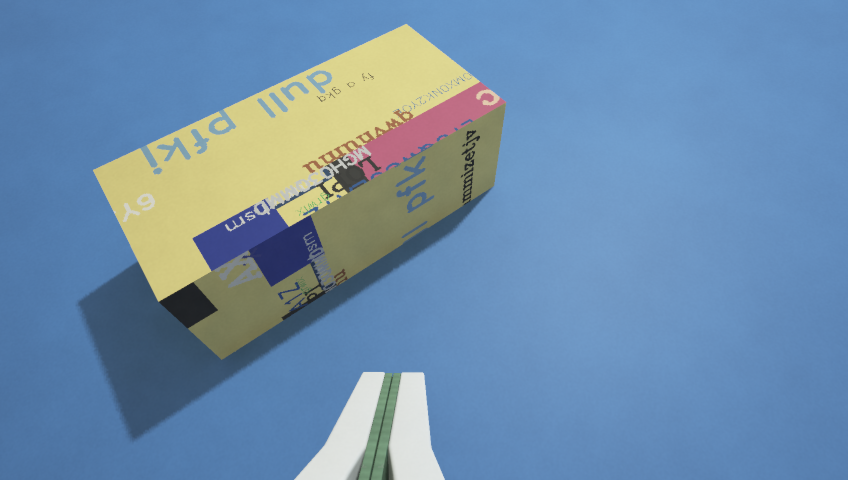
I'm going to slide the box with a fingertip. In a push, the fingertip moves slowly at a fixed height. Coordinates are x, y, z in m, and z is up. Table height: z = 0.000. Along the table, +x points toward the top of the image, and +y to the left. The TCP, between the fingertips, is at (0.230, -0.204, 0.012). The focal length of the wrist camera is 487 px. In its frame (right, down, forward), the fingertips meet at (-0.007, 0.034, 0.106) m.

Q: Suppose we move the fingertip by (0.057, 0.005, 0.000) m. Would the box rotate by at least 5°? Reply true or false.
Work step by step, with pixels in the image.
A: The push goes from (393, 393) to (381, 188).
In the image, it goes mostly up.
The center of mass is at (321, 179). Projected to the push's height, it's at (324, 189).
The push's line passes right of the center of mass.
Pushing up, right of the center of mass, turns it counterclockwise.
Answer: true

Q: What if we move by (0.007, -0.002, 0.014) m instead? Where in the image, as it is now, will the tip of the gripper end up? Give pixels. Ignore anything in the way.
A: (399, 337)

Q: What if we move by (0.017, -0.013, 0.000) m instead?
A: (450, 319)
